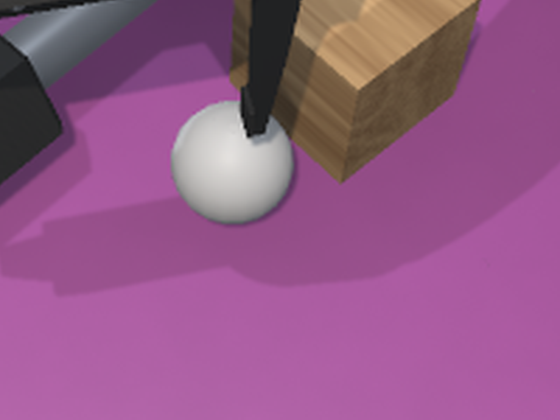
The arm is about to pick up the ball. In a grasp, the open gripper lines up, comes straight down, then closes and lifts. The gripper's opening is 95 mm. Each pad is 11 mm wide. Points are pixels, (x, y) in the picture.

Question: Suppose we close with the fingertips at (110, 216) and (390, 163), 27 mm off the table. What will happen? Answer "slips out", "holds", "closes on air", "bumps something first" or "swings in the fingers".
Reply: slips out
